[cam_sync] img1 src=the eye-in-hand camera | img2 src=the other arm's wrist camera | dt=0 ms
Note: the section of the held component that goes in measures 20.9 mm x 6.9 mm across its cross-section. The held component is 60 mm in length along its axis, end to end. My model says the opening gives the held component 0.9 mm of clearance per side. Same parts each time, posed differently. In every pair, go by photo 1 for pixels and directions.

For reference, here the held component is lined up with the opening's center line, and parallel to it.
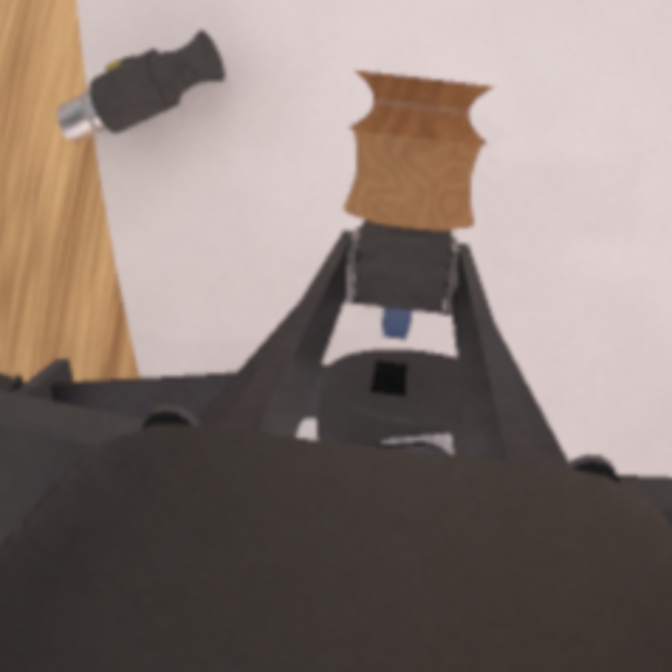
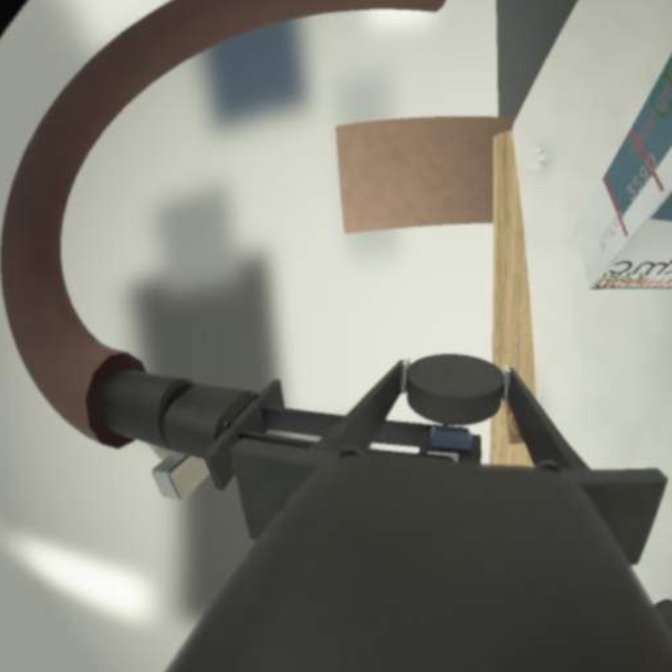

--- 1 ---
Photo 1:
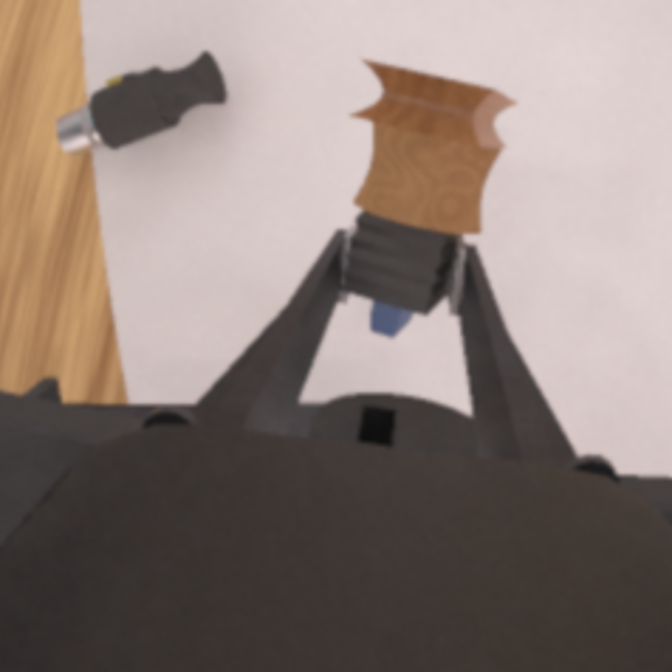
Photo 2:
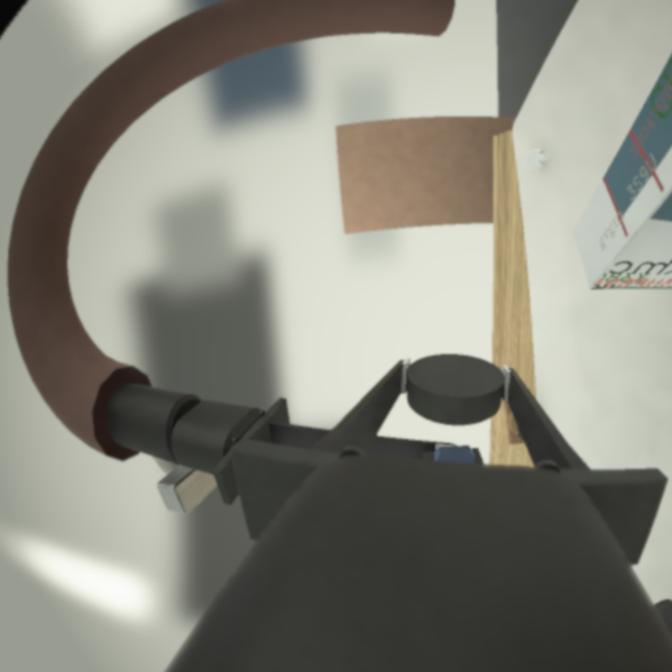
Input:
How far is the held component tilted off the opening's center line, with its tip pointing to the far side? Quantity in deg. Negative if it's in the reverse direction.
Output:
-1
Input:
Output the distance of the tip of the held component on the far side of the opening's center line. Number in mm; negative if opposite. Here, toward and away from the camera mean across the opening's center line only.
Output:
2.2
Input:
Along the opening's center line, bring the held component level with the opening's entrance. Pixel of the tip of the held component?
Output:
(374, 421)

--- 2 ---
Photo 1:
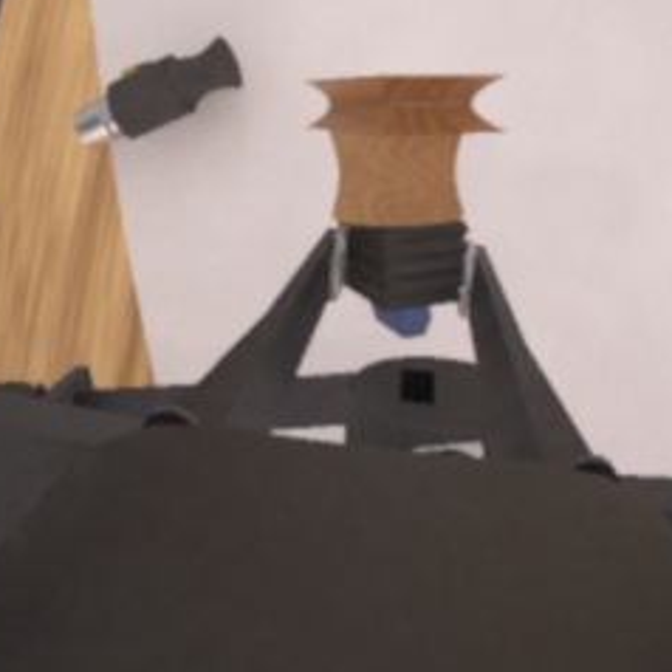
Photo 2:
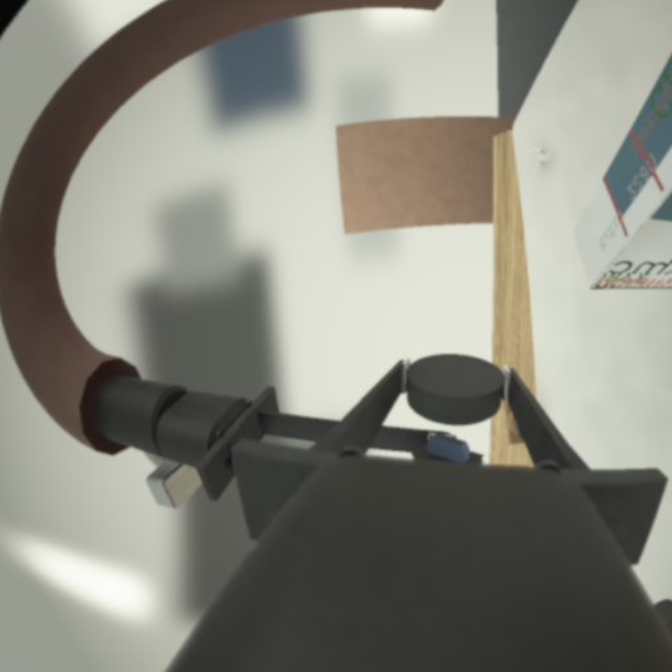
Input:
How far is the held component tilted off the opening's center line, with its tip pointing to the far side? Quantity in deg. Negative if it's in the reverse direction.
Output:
0
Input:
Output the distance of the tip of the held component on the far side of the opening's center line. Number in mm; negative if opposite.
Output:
-1.3
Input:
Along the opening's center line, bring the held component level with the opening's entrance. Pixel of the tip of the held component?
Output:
(392, 384)
